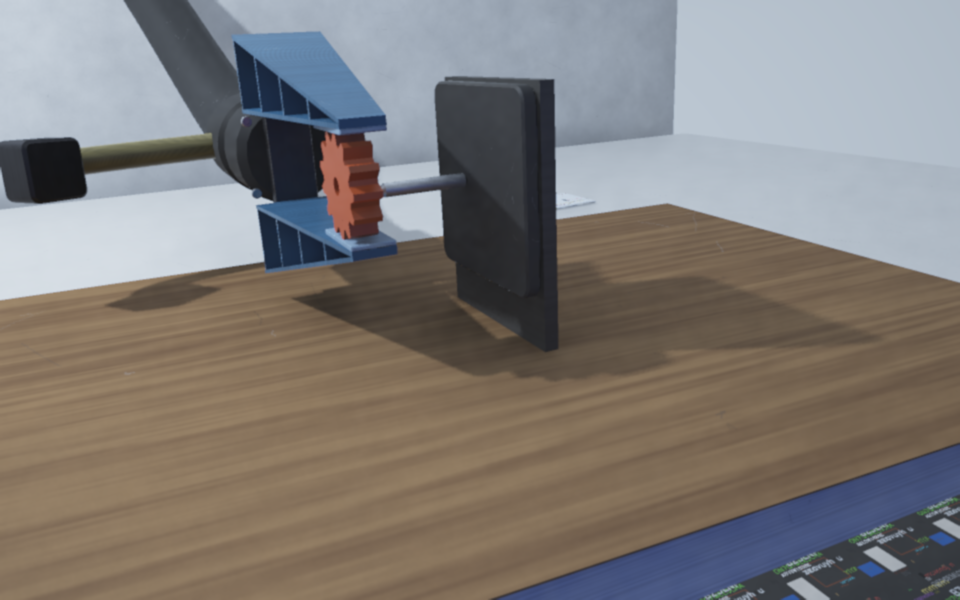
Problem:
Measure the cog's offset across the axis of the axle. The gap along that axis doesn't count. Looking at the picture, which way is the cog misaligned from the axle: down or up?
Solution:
Up
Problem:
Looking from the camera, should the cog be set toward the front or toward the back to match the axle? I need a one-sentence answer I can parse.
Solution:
It should be set toward the back.
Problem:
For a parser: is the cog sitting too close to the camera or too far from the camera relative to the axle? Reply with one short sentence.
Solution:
It is too close to the camera.
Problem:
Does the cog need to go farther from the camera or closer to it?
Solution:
Farther from the camera, by 21.9 mm.
